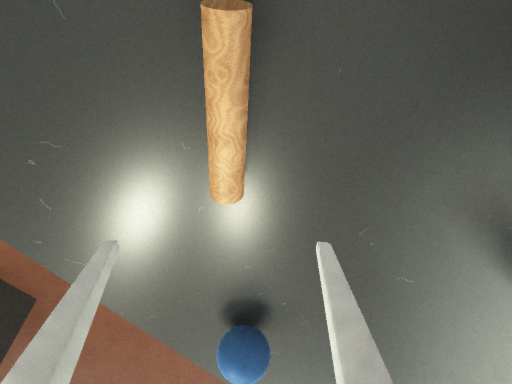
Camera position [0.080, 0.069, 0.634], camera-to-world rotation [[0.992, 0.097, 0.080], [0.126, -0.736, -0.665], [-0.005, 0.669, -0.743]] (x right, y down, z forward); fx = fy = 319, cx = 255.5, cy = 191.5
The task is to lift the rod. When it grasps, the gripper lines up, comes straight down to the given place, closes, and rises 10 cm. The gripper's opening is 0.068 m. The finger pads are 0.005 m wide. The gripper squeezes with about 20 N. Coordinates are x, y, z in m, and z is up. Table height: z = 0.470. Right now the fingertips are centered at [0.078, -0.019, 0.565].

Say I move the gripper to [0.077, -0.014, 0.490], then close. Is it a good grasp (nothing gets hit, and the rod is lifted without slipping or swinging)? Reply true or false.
false
